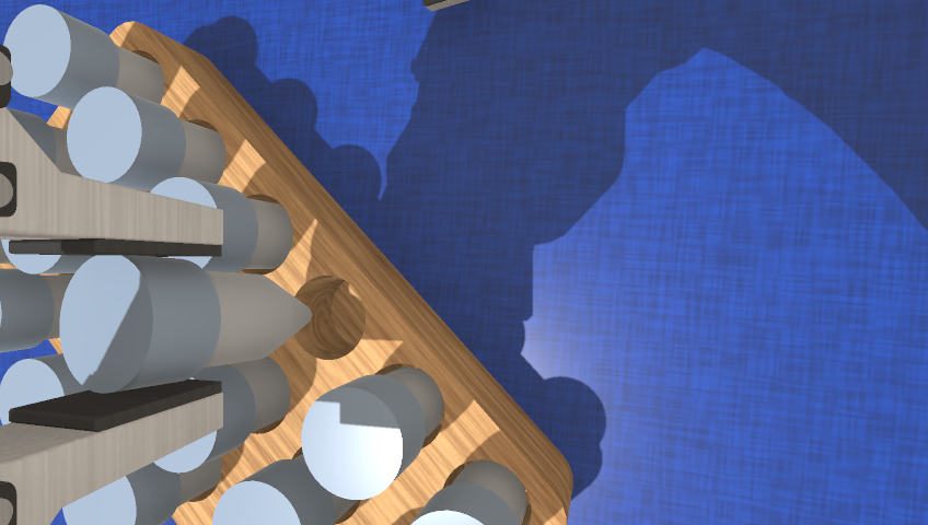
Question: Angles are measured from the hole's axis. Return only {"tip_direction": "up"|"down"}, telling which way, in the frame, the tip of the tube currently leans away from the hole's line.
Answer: {"tip_direction": "down"}
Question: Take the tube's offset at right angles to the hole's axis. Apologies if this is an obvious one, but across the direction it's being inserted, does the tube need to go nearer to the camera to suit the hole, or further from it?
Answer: nearer
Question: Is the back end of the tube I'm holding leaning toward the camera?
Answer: No.
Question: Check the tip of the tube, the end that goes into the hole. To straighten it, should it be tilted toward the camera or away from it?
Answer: Away from it
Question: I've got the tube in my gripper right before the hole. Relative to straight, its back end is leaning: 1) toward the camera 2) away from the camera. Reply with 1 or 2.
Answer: 2
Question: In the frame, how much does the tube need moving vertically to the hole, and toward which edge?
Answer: 1.8 mm, toward the bottom edge
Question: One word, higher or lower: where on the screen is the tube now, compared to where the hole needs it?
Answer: higher
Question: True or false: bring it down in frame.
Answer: True
